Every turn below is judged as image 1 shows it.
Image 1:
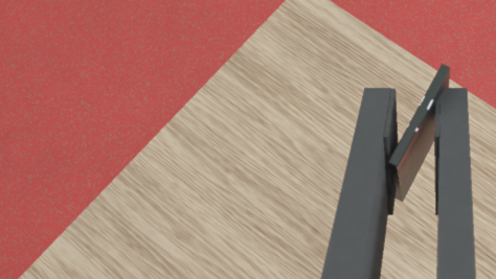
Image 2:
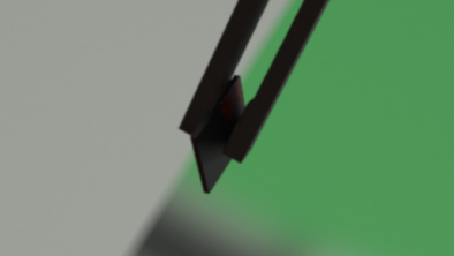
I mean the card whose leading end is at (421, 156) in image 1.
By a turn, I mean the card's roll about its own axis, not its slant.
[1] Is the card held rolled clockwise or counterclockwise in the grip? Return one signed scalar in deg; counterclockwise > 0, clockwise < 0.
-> -26

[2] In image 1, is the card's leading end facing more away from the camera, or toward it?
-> away
